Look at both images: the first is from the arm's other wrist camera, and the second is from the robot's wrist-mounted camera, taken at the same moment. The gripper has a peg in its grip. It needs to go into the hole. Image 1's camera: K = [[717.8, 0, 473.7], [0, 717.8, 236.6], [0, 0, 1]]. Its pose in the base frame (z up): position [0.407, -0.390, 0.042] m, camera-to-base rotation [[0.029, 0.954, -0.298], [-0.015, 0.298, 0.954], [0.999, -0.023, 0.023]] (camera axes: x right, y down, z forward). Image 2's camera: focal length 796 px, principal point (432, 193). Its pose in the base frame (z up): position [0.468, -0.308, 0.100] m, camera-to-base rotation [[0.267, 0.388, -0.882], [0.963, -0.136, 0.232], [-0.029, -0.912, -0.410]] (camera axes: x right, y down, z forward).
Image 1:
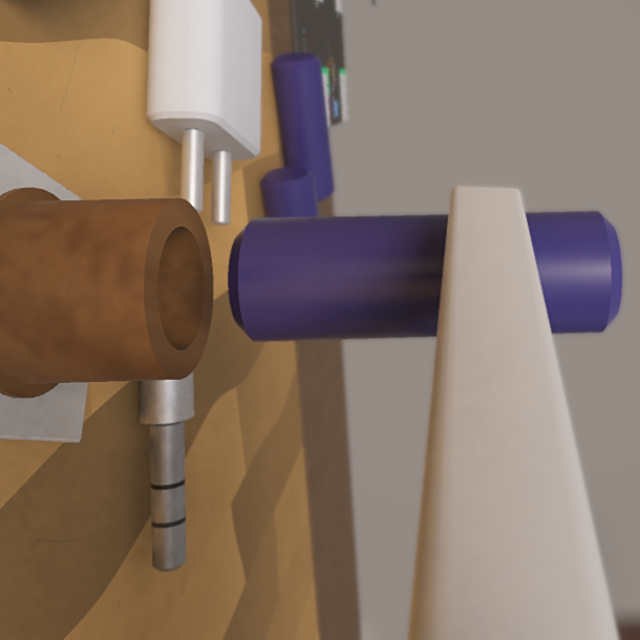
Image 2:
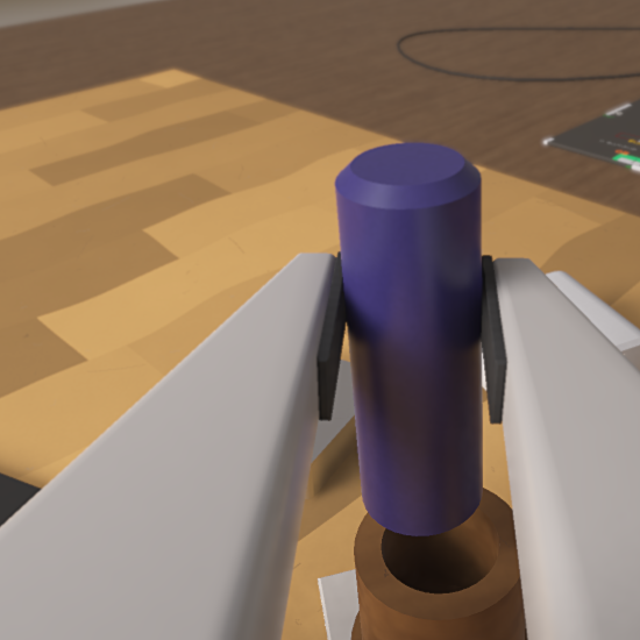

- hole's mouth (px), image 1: (183, 288)
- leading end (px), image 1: (243, 280)
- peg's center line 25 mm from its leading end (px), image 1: (416, 275)
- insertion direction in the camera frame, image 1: [-1.00, 0.02, -0.02]
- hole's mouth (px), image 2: (440, 542)
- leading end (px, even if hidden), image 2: (422, 497)
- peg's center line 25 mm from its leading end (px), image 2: (416, 358)
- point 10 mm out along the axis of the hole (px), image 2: (438, 493)
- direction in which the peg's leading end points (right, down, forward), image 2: [0.03, 0.91, 0.41]
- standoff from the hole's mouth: 0.9 cm
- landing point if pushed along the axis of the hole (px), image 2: (424, 544)
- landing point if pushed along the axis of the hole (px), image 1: (177, 281)
